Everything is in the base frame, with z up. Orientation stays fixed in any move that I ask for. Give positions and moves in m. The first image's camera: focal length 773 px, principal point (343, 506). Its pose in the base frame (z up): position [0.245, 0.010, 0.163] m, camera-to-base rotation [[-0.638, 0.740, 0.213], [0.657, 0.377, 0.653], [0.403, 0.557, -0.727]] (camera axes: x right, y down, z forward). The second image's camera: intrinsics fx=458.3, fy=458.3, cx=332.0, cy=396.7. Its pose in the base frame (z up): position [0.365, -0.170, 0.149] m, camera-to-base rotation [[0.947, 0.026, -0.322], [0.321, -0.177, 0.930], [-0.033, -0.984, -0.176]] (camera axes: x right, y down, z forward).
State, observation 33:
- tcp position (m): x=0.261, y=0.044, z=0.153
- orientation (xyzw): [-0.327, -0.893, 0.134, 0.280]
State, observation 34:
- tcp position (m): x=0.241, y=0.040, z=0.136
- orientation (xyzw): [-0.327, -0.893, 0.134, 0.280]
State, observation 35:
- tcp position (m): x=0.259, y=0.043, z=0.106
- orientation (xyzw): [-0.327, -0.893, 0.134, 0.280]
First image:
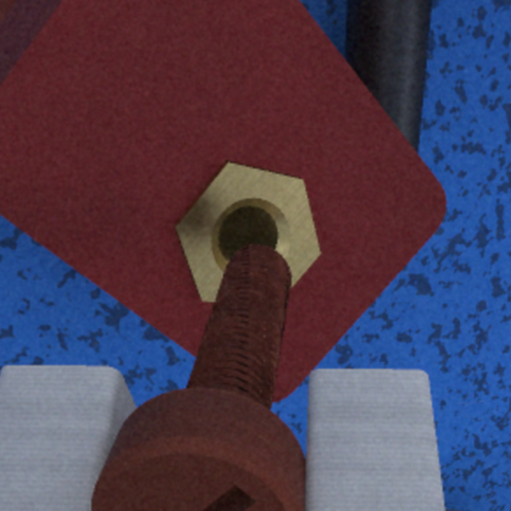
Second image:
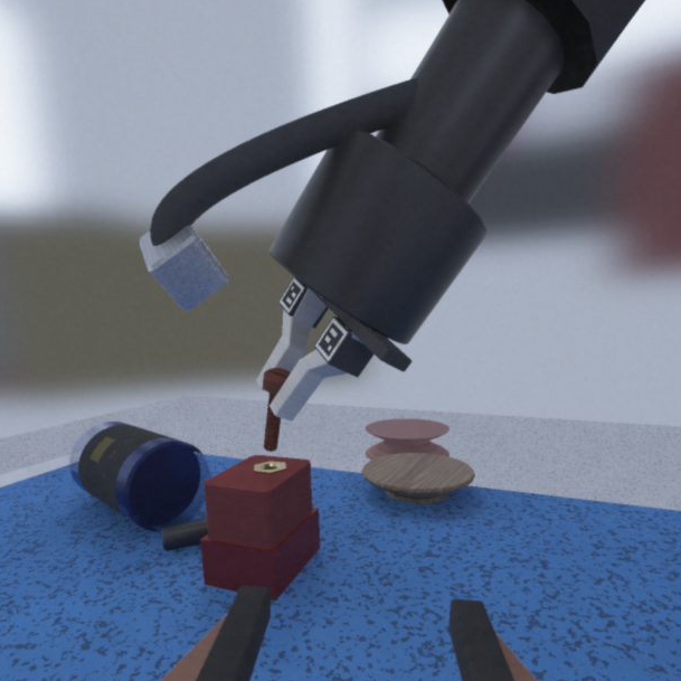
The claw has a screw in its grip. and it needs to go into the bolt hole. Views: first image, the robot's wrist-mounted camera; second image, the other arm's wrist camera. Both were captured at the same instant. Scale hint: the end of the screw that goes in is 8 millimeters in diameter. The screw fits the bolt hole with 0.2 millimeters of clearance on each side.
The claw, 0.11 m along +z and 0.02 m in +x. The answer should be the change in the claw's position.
x=0.020, y=0.000, z=0.110
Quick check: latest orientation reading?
[-0.327, -0.893, 0.134, 0.280]
